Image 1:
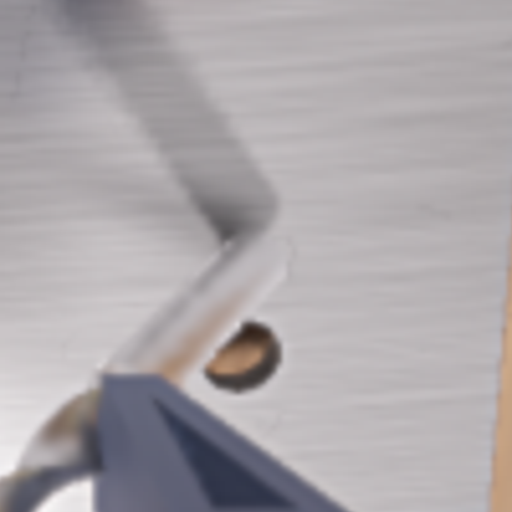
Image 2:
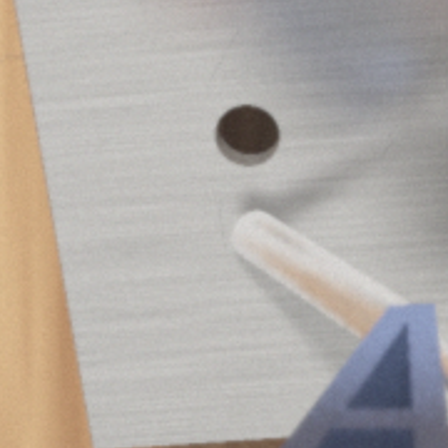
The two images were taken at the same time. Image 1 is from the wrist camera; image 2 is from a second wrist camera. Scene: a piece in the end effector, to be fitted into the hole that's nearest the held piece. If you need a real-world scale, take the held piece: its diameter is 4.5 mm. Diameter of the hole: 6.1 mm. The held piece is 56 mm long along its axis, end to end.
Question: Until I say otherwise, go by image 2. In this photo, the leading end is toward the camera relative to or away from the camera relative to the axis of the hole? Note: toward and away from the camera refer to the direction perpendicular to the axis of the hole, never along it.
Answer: Away
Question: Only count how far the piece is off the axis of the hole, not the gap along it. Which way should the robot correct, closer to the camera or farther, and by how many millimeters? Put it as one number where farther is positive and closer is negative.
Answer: -8.5 mm
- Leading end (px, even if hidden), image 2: (251, 232)
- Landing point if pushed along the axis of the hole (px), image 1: (249, 246)
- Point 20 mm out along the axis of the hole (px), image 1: (321, 496)
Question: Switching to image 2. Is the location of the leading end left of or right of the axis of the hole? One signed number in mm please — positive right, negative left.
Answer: 2.3
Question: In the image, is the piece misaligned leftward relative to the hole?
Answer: No
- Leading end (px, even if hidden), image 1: (257, 258)
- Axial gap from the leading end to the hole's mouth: 2.1 mm
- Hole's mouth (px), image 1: (240, 356)
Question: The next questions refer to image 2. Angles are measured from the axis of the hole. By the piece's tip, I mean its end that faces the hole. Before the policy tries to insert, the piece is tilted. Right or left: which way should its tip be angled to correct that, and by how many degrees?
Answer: Right, 32 degrees
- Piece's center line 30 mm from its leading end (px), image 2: (441, 358)
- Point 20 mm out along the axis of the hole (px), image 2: (225, 220)
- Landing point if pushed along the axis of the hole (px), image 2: (253, 223)
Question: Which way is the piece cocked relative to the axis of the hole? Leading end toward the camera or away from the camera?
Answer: Away
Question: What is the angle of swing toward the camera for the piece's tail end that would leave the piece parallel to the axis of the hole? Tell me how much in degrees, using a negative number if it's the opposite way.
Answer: -10
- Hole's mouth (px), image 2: (247, 135)
